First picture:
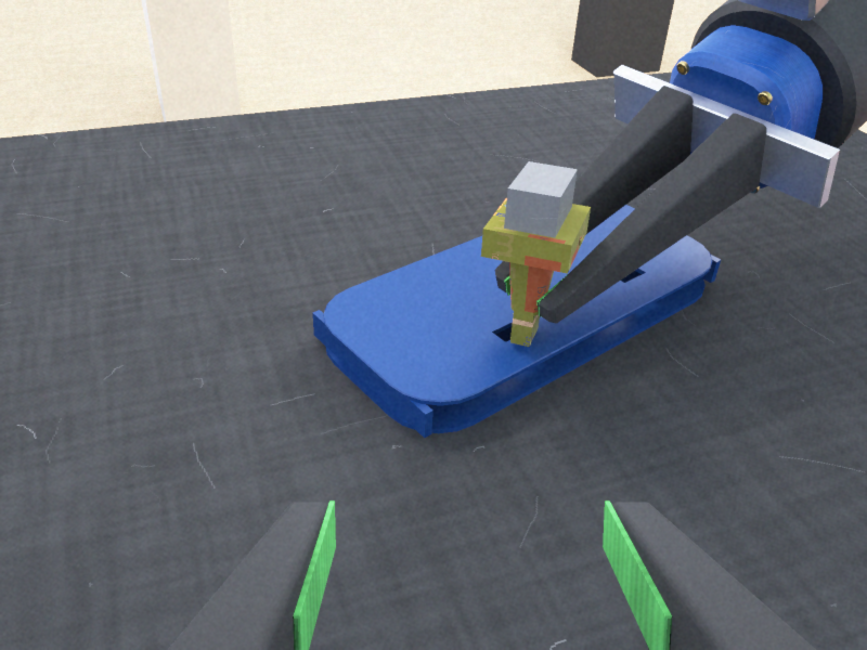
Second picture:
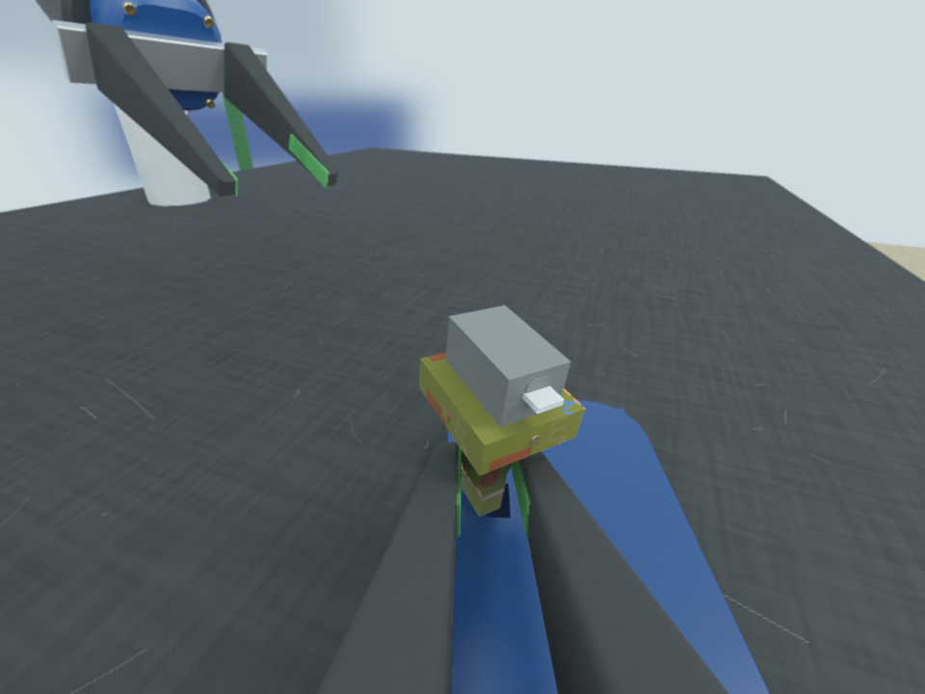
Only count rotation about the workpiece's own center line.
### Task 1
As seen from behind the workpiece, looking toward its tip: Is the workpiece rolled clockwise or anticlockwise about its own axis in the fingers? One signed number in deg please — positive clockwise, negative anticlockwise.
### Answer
-29.1

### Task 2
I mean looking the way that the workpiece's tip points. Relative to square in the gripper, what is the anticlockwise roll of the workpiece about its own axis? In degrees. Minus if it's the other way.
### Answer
29.1

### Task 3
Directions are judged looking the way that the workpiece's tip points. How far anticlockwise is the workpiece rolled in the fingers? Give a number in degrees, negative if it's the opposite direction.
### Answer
29.1

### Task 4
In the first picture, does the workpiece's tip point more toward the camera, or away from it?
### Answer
Away

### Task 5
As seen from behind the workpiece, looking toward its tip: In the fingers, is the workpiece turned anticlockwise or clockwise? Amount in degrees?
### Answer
Anticlockwise, 29.1°
